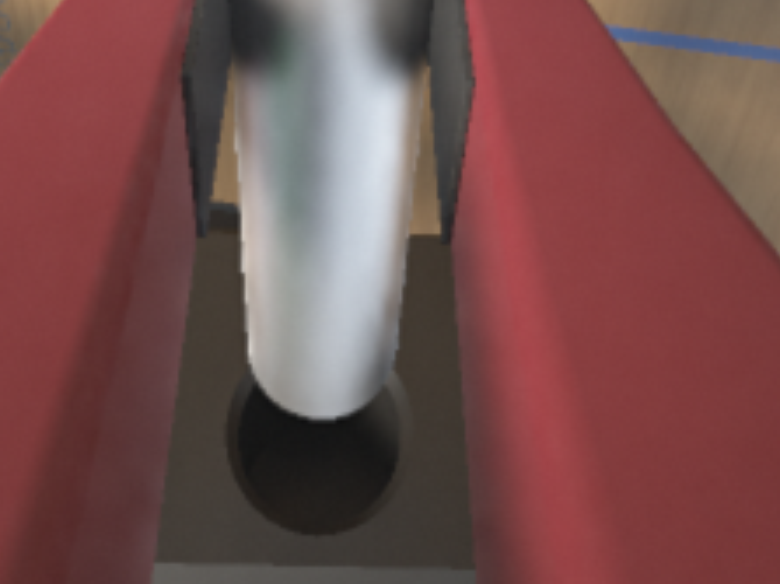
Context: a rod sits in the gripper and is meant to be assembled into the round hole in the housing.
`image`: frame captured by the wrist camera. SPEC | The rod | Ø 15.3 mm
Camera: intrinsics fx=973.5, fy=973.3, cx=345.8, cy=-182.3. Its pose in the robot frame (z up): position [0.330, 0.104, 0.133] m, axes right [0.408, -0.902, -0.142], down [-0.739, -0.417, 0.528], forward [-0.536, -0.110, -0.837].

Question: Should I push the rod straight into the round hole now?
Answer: Yes. It's lined up and straight, so slide it straight in.

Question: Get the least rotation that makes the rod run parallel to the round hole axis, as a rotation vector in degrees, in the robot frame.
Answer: [0, 0, 0]

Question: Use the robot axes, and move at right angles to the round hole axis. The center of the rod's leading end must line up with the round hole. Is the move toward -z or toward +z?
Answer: +z

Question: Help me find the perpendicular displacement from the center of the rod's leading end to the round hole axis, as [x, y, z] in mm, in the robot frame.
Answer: [0.0, -0.1, 1.0]

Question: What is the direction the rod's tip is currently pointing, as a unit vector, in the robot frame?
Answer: [-0.92, -0.38, -0.03]
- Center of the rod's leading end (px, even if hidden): (322, 344)
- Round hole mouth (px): (319, 425)
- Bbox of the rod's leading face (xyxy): [259, 284, 385, 411]
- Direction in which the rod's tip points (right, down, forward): [-0.03, 0.82, 0.57]
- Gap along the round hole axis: 15.8 mm
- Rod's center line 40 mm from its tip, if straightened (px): (328, 87)
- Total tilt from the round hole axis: 0 deg
